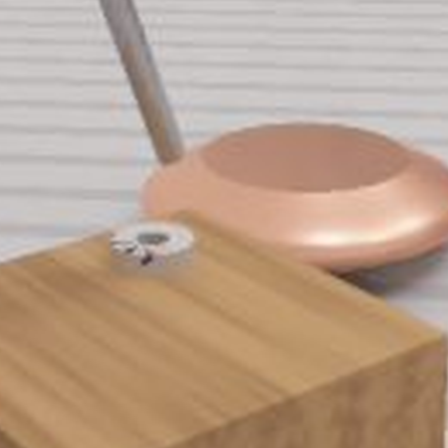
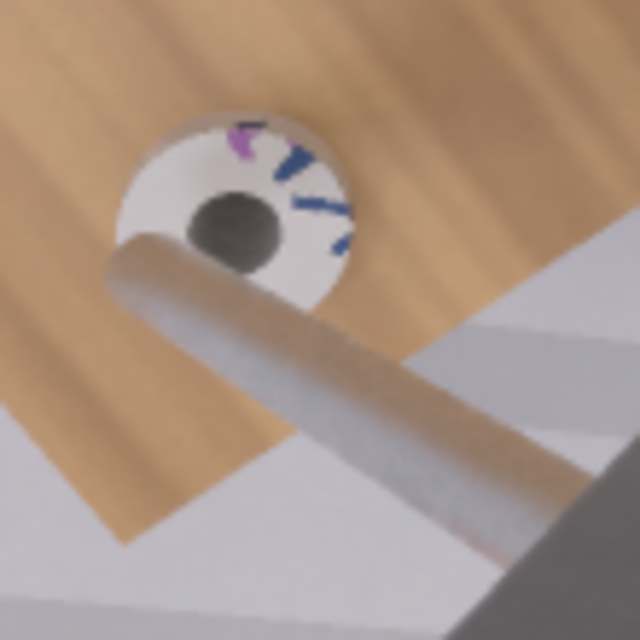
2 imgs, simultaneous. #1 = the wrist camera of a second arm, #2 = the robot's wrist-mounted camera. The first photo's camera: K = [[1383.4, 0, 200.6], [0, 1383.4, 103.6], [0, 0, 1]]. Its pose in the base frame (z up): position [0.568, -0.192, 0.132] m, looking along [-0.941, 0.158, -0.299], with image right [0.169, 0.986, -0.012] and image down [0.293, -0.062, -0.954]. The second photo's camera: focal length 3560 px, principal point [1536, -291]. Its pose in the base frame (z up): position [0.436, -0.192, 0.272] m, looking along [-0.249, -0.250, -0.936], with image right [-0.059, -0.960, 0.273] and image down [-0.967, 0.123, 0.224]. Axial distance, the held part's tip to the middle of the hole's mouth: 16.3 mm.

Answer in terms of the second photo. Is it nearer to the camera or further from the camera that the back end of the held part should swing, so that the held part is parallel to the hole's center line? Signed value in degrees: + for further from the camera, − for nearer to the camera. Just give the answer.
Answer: 16

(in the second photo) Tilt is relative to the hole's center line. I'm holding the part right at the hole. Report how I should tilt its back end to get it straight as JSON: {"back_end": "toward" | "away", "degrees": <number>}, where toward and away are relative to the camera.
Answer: {"back_end": "away", "degrees": 16}
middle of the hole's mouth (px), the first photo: [152, 238]

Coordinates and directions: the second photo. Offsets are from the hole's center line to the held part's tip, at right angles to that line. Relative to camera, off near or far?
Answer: Near
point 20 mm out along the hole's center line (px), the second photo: [211, 354]
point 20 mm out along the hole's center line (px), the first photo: [149, 127]
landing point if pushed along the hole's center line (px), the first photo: [174, 246]
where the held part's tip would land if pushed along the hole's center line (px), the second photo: [173, 180]
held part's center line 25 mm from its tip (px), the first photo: [125, 27]

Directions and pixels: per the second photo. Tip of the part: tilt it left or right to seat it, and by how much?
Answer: Right by 13°

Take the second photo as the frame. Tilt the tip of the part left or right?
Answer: Right
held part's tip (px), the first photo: [172, 155]
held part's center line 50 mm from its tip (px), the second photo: [365, 408]
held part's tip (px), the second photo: [150, 273]
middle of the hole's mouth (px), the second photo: [234, 234]

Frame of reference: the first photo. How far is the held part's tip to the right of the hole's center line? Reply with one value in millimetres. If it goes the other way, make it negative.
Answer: 4

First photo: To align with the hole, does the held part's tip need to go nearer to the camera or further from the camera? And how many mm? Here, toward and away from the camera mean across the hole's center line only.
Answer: further, 4 mm

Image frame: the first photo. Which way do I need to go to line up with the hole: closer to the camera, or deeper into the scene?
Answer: Deeper into the scene.
